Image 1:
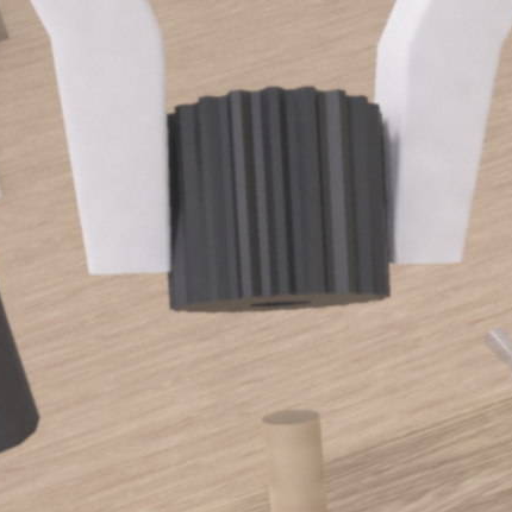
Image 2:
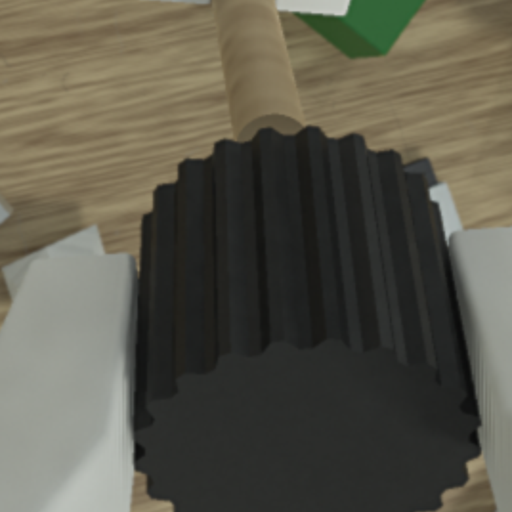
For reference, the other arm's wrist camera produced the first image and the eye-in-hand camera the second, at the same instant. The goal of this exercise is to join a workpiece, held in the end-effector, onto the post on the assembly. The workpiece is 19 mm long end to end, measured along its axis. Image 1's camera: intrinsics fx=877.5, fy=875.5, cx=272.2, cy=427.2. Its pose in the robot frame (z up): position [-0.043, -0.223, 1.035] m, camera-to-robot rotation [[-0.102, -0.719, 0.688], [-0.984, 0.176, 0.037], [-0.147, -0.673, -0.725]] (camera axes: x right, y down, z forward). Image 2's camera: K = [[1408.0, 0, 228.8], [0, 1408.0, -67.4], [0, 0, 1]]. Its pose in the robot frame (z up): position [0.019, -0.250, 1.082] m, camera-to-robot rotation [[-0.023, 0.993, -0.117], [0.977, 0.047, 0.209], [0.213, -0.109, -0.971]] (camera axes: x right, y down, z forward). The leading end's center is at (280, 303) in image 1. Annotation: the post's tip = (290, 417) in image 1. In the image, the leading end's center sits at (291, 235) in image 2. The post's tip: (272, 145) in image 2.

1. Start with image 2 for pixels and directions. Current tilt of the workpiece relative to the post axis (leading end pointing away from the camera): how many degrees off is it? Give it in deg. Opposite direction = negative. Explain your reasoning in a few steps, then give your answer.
Leading end at (291, 235)
10 mm back along its center line: (299, 343)
If it were straight, that would be at (309, 324)
The difference has a component of 18.9 px farther from the camera
At about 11.15 px/mm, that's 18.9 / 11.15 = 1.7 mm
Its rear end leans asin(1.7 / 10) = 10° that way, so its leading end points closer to the camera
Answer: -10

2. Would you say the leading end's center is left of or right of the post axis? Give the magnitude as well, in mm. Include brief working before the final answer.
Leading end at (291, 235), post at (272, 145)
Gap along the axis ≈ 12.2 mm
Pushed straight on, it lands at (272, 145)
Its miss has a component of 0.0 px right
Scale that way ≈ 11.95 px/mm
Offset = 0.0 / 11.95 = 0.0 mm
Answer: 0.0 mm

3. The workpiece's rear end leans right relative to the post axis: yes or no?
No
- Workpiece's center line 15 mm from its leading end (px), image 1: (271, 157)
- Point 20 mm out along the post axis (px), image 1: (272, 227)
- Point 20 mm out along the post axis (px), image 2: (304, 303)
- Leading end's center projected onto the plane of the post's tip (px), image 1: (290, 417)
